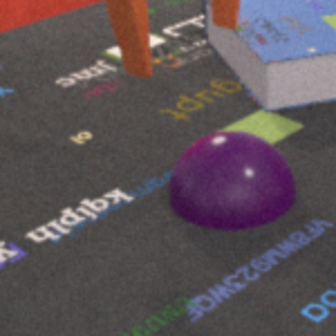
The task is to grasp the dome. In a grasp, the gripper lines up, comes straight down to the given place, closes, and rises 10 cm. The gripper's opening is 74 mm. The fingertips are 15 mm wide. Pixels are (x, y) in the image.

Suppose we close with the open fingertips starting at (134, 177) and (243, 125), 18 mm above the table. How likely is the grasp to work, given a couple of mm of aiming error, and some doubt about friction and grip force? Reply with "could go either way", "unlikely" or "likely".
unlikely
